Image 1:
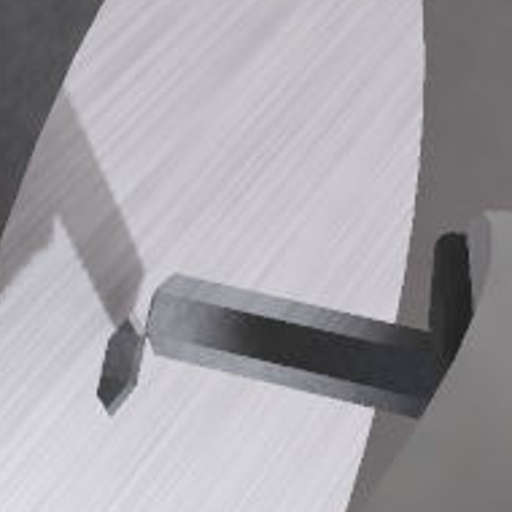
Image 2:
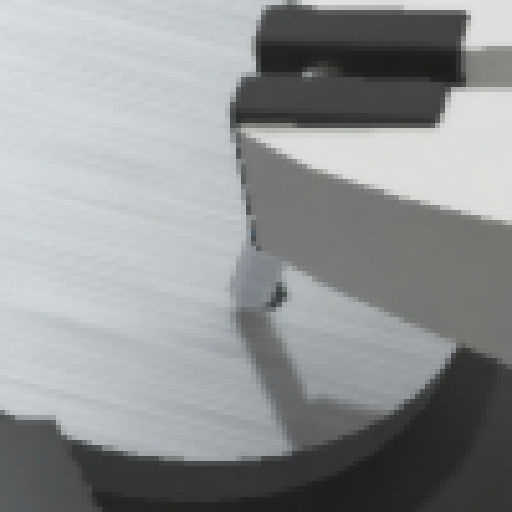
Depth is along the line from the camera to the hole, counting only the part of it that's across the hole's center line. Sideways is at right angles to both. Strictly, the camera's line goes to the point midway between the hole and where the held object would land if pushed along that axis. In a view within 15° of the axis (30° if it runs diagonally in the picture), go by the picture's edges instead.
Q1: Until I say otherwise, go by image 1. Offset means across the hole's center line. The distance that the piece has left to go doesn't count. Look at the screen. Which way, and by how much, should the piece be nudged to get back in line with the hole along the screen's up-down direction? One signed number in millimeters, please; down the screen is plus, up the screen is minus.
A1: +3.0 mm

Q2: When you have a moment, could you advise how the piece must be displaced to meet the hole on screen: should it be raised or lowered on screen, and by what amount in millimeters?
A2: Lowered, 3.0 mm

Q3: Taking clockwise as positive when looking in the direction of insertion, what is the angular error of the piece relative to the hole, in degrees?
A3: 6.4°
